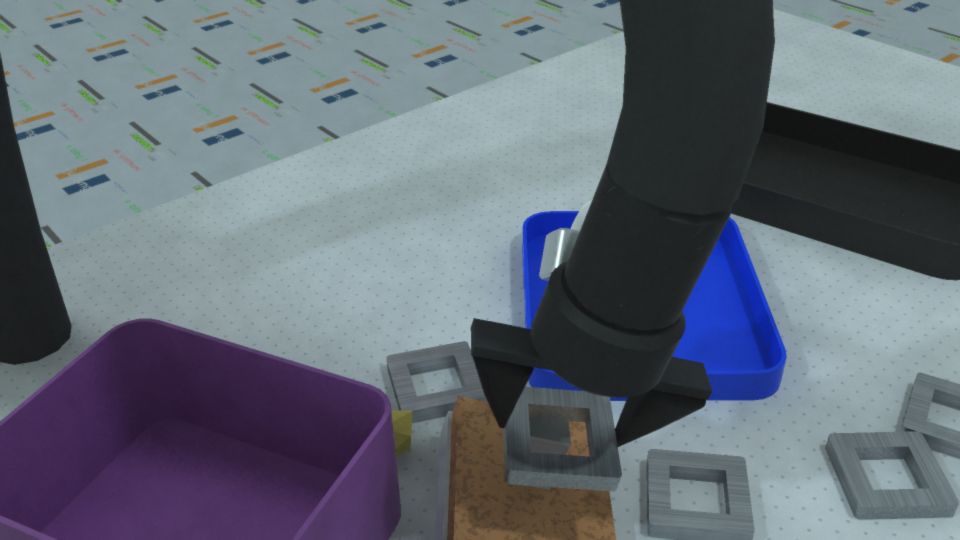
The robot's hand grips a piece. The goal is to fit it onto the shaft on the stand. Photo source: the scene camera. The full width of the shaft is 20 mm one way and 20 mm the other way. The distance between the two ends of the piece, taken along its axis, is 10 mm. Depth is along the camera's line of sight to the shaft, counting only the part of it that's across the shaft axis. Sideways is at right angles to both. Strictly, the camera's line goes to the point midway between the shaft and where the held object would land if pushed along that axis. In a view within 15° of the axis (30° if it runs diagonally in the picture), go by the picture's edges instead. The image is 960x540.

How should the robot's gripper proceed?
Swing the piece's rear end 6.3 degrees right and 5.9 degrees away from the camera, pivoting on its leading end. Move the piece 7.0 mm left and 15.0 mm away from the camera. Then guide it straight on.
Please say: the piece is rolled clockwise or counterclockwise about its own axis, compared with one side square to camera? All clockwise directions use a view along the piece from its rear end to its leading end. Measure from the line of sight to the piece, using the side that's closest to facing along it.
counterclockwise
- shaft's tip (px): [549, 424]
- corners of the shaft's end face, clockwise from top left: [527, 405], [567, 413], [571, 444], [529, 436]
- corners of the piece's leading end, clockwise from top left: [501, 399], [604, 407], [617, 492], [504, 484]
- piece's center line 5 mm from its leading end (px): [559, 436]
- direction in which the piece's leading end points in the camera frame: [-0.13, 0.77, 0.63]
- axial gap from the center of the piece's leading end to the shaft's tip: 4.8 mm
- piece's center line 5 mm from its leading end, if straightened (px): [560, 436]
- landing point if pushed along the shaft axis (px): [554, 450]
